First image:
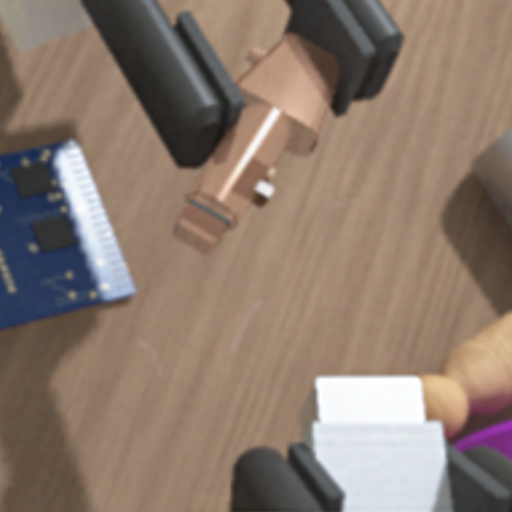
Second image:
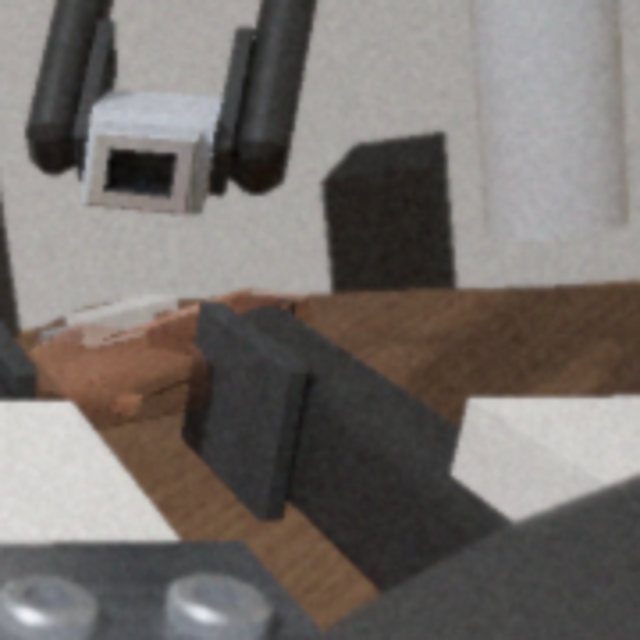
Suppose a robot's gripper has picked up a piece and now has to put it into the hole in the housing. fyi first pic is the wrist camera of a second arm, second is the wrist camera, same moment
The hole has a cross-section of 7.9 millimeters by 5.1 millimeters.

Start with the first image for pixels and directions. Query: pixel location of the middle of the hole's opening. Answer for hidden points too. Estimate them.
[355, 393]
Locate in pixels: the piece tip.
[192, 240]
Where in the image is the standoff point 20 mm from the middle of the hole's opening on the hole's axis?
[342, 264]
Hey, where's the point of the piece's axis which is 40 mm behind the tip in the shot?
[306, 63]
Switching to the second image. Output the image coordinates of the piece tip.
[286, 307]
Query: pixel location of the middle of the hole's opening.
[139, 173]
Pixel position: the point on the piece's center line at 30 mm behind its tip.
[108, 374]
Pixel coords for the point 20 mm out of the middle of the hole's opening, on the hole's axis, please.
[119, 208]
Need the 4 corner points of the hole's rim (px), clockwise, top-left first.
[111, 151], [174, 156], [168, 195], [106, 189]
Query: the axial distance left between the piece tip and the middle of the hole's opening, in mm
28.6 mm
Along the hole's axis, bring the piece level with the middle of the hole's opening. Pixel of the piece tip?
[292, 241]
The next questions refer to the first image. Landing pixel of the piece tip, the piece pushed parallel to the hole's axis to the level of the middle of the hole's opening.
[201, 414]
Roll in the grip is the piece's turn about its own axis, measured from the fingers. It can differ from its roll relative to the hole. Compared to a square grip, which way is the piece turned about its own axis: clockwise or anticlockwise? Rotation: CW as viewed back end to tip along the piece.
anticlockwise
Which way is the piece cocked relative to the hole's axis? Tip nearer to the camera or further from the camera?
nearer
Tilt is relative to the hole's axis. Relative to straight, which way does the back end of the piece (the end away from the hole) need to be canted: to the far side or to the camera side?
Camera side
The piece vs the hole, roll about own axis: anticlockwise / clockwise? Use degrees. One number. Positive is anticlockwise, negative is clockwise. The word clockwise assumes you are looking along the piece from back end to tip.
8
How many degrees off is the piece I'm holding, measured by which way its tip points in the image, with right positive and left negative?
-29°
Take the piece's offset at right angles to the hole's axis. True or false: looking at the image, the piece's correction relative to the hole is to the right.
True
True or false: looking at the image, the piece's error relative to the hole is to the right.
False
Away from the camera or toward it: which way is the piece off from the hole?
away
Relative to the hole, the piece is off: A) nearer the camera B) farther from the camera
B
